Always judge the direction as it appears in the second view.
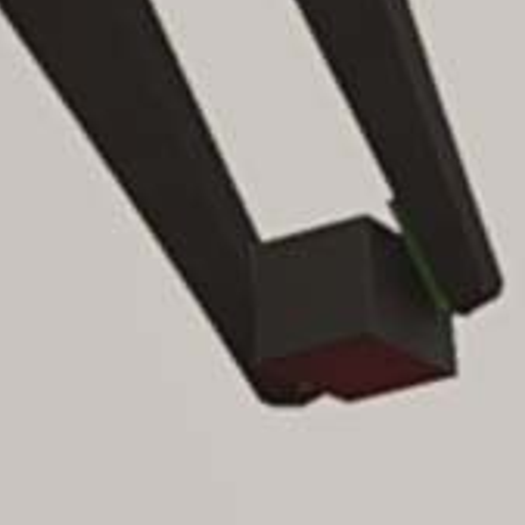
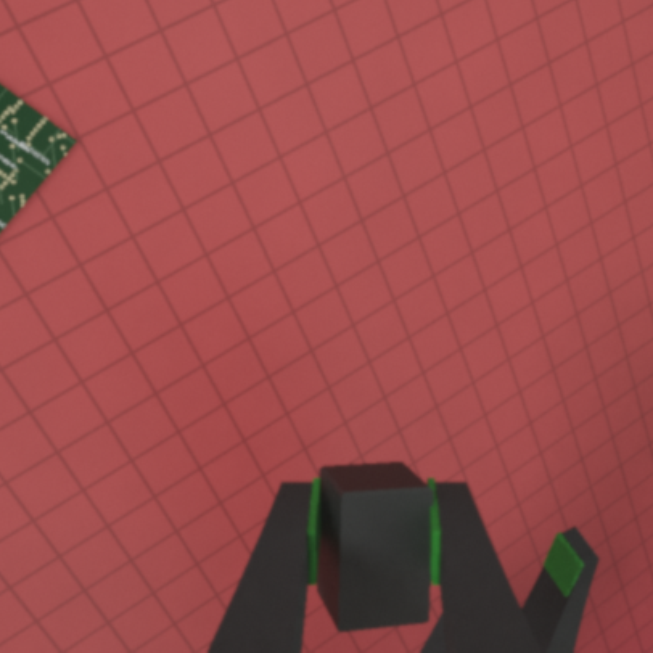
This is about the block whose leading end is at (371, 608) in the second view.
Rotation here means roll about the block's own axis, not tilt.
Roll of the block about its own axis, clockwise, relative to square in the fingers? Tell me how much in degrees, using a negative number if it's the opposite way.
-16

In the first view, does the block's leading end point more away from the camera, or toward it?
Toward

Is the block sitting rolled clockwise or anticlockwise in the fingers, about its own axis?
Anticlockwise
